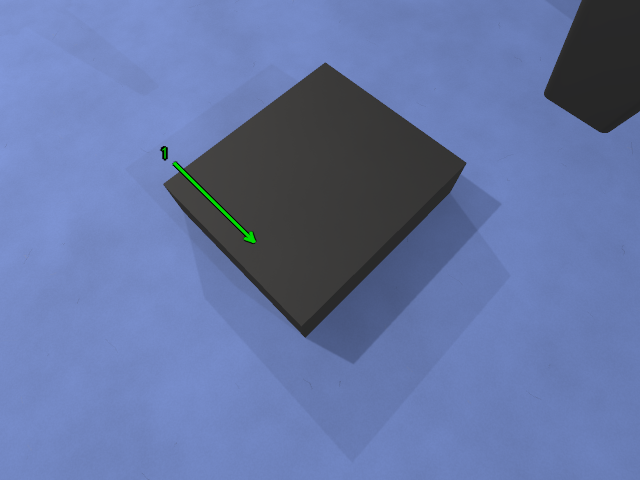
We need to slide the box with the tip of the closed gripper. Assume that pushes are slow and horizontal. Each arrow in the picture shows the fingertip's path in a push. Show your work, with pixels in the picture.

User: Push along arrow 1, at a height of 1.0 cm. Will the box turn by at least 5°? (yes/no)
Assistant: Center of mass: [316, 188]
Path: [174, 163] to [253, 241]
Looking along the push, its line passes 4.5 cm right of the center of mass.
Pushing on the right turns it counterclockwise.
Answer: yes
